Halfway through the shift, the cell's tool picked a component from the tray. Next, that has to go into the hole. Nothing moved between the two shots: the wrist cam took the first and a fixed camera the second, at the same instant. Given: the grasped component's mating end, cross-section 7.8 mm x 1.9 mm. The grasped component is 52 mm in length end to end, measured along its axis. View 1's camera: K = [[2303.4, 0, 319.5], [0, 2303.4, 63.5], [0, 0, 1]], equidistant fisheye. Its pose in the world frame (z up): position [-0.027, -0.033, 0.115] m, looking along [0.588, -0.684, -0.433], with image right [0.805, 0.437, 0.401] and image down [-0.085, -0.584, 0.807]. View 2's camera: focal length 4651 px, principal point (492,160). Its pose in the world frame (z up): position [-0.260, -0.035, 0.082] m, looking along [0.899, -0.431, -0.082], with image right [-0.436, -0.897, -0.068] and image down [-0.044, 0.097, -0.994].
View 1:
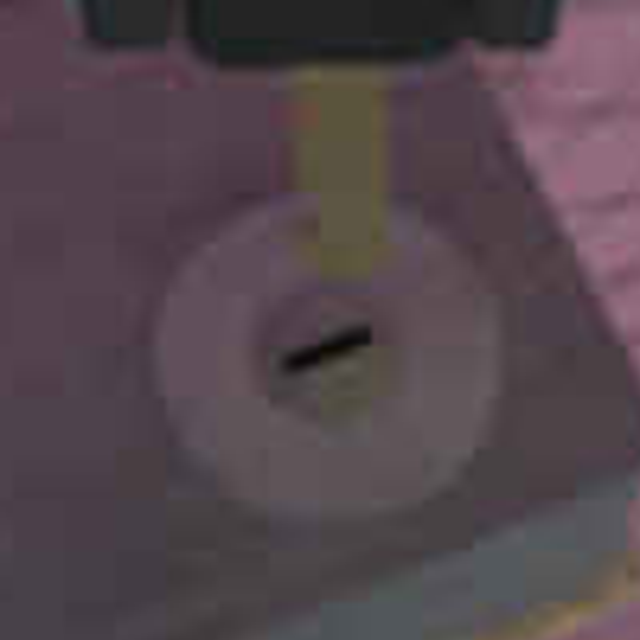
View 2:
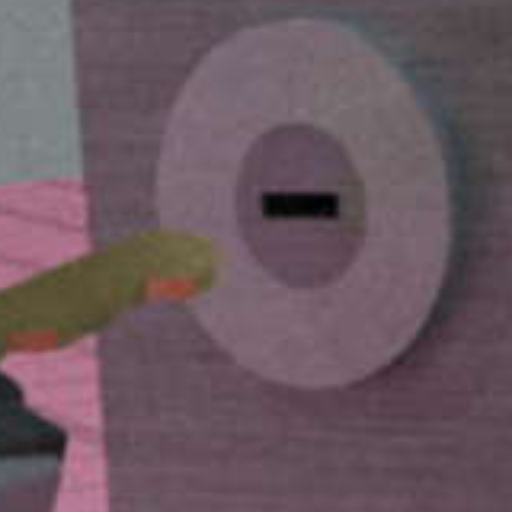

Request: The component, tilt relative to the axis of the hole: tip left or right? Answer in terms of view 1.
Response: right
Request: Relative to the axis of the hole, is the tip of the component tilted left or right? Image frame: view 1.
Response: right
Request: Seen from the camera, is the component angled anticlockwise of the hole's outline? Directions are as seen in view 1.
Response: No
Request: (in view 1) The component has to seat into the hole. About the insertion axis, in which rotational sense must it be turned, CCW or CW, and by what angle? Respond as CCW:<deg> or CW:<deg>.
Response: CCW:24
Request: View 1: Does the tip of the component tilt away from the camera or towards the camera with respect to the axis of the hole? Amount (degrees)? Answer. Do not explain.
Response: towards, 7°
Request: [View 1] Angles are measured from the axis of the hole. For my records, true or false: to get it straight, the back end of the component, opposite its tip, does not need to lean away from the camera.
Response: True
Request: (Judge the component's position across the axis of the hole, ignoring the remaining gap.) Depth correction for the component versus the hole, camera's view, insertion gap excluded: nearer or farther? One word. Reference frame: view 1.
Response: nearer
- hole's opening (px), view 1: (328,349)
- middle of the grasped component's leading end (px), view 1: (348,271)
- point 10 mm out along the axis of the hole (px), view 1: (329,307)
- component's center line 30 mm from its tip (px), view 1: (329,68)
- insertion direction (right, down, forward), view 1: [0.00, 0.47, 0.88]
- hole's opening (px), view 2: (300,205)
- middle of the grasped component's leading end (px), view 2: (203,250)
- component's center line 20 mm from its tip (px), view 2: (45,315)
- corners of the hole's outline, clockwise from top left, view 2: (260,192), (338,191), (340,218), (262,218)
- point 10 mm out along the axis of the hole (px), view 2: (224,219)
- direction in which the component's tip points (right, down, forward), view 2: [0.56, -0.24, 0.79]
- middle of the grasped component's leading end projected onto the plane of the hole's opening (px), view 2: (274,236)
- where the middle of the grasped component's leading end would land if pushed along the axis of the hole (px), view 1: (347,312)
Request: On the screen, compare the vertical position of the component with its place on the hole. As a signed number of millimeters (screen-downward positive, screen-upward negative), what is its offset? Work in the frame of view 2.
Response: +2.1 mm
